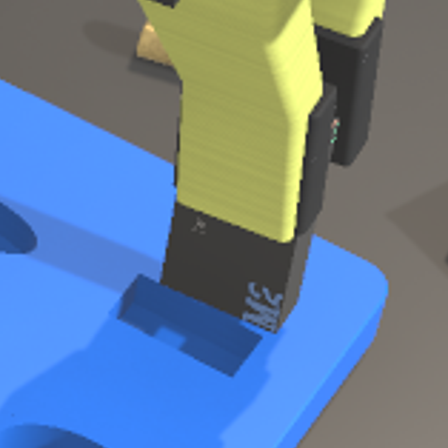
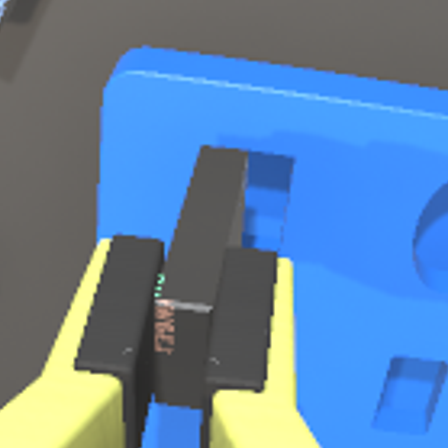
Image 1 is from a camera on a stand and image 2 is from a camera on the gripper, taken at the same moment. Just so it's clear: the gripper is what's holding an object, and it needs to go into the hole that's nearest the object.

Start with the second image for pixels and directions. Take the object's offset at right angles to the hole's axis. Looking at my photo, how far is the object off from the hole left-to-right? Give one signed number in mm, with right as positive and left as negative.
-6.5 mm
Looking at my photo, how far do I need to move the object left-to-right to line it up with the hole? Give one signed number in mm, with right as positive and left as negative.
+6.5 mm
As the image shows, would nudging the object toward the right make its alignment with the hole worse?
No
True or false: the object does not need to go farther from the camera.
False
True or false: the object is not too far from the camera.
True
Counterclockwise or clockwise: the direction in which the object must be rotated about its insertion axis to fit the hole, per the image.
clockwise
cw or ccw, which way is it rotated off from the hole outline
ccw
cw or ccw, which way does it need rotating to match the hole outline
cw
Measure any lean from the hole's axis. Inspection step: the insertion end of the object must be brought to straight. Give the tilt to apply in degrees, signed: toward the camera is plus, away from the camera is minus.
-2°
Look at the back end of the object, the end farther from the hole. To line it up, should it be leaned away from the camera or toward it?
Toward it
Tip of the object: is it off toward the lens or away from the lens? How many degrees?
Toward the lens, 2°
